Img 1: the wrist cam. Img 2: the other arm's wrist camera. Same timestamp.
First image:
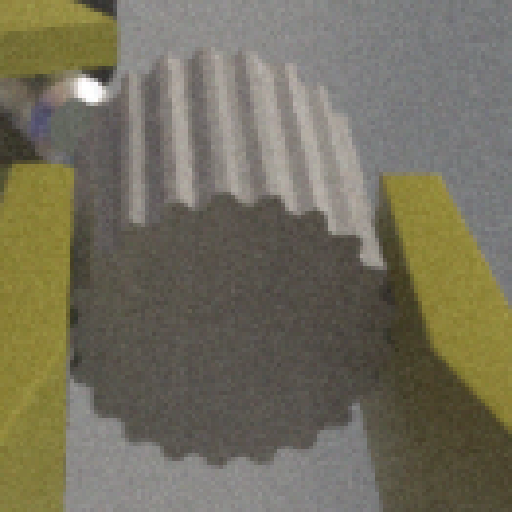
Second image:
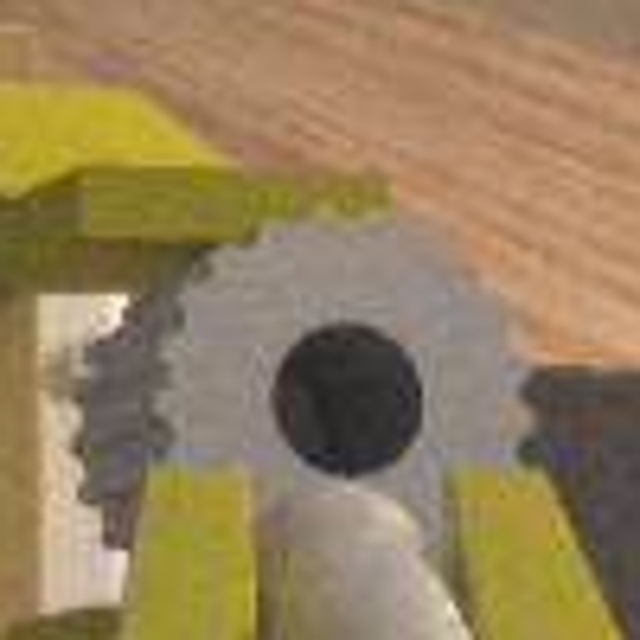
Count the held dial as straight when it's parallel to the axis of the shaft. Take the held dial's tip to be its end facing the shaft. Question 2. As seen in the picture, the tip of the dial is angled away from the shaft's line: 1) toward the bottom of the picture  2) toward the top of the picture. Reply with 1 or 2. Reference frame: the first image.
2
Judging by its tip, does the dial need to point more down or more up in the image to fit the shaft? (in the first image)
down
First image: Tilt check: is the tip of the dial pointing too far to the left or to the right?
right
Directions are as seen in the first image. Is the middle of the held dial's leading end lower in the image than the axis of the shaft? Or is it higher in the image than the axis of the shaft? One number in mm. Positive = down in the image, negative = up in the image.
-3
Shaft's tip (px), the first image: (77,127)
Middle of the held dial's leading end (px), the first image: (214,175)
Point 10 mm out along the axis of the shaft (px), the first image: (107,154)
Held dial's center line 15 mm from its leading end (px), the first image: (225,277)
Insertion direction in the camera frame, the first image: [-0.34, -0.06, 0.94]
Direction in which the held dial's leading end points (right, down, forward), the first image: [-0.06, -0.28, 0.96]
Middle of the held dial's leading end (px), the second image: (348,399)
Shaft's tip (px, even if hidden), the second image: (330,567)
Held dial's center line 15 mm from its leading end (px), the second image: (272,428)
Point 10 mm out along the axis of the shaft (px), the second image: (316,523)
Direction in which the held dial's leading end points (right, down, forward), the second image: [0.30, -0.26, -0.92]
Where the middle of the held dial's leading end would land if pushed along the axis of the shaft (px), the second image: (398,499)
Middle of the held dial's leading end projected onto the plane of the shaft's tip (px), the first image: (110,94)
